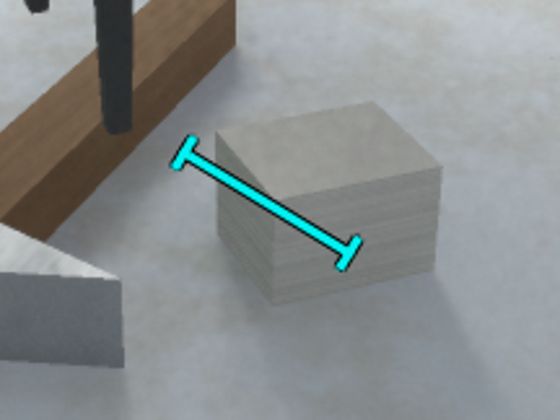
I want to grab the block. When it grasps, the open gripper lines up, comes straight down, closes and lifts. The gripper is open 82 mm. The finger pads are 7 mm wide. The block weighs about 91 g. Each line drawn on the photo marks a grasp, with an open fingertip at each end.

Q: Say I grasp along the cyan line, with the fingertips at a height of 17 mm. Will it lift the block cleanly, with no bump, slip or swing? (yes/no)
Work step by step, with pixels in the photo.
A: Open fingertips: [184, 152] and [349, 253]
Way in: clear.
The fingers overlap it by 21 mm from their tips.
Width at the pads: 52 mm
Once gripped, the pads press on it about 15° from head-on.
Weight: about 91 g
Center of mass: [325, 200], 13 mm horizontally from the middle of where it's gripped
The pads can hold that.
Answer: yes
